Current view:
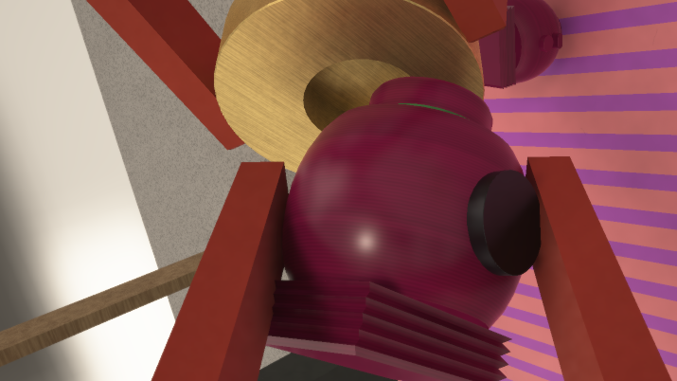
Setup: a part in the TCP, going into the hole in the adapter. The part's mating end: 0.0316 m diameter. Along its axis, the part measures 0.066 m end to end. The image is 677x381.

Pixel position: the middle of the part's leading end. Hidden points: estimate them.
x=432, y=107
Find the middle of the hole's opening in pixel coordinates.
x=363, y=104
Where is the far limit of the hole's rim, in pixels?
x=366, y=144
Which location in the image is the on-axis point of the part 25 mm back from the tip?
x=413, y=198
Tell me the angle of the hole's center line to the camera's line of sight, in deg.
46
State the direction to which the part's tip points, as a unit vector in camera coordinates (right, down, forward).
[0.19, -0.93, 0.32]
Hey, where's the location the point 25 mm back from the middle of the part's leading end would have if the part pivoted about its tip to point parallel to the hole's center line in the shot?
x=437, y=185
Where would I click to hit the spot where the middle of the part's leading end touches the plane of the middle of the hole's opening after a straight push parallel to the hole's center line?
x=431, y=89
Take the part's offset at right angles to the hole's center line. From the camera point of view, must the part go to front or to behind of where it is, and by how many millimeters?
To behind, 5.2 mm
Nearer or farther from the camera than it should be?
nearer
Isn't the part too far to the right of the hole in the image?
Yes
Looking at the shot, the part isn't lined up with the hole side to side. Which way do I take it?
Left
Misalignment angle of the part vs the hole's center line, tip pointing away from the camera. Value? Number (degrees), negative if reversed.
-17
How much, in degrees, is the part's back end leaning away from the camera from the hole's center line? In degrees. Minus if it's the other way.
+17
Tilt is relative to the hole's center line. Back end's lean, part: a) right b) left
b
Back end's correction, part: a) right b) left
a
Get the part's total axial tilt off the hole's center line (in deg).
21
